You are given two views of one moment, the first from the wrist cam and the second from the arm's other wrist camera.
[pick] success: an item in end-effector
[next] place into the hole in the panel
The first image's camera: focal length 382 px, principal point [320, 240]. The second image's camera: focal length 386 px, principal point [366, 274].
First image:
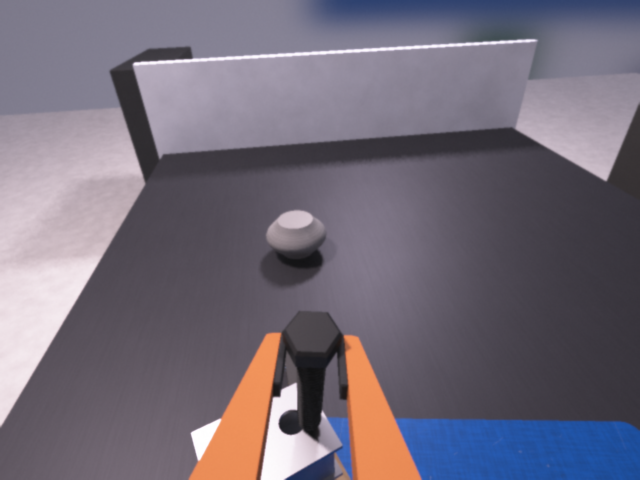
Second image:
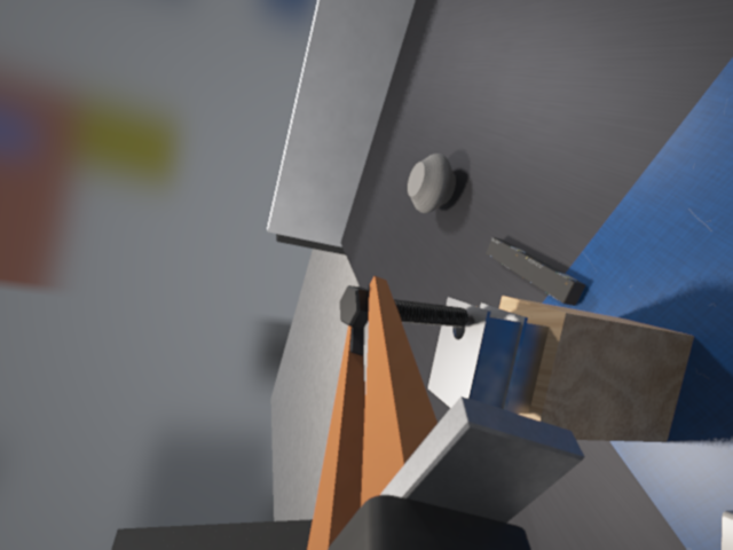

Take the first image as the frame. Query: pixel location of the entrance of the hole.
[291, 421]
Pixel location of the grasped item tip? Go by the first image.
[309, 418]
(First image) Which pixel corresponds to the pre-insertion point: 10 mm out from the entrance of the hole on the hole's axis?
[290, 410]
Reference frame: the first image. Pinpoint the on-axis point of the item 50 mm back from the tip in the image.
[311, 367]
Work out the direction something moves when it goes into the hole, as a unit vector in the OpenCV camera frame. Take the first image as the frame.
[0.04, 0.83, 0.56]
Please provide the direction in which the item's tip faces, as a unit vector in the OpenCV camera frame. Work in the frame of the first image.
[-0.03, 0.73, 0.68]
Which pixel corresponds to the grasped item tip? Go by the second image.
[461, 317]
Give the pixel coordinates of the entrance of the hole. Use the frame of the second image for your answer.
[458, 328]
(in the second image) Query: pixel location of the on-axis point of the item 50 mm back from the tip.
[391, 310]
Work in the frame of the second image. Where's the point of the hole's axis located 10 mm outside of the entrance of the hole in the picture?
[444, 326]
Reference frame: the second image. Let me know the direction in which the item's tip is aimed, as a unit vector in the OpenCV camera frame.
[0.86, 0.13, 0.50]
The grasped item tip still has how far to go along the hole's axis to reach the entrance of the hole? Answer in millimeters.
2.8 mm
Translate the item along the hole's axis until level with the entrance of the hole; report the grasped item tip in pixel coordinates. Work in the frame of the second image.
[465, 318]
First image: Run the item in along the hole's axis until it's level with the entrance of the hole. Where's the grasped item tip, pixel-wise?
[309, 421]
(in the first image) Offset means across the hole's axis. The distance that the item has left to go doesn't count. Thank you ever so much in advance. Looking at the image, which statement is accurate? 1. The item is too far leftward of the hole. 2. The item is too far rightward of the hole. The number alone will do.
2
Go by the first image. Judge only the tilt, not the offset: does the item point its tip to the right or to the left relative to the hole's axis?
Left
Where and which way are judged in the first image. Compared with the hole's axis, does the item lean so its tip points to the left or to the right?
Left
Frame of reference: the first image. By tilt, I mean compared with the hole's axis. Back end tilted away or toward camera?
toward
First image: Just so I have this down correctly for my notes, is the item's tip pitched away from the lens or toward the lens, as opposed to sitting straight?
Away
